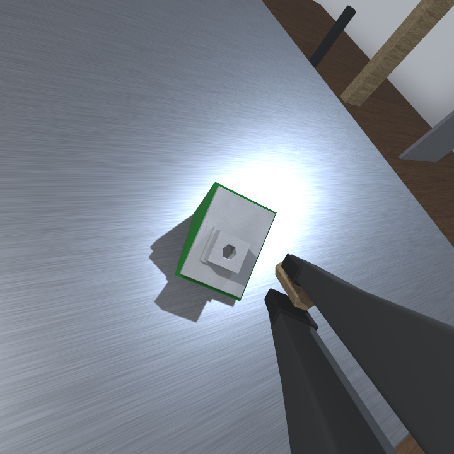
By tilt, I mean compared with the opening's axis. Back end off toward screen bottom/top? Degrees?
Toward screen bottom, 21°
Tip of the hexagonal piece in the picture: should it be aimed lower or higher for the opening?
lower
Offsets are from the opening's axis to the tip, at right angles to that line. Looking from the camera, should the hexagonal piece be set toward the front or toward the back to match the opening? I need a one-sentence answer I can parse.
It should be set toward the front.
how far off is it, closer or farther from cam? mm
farther, 7.0 mm
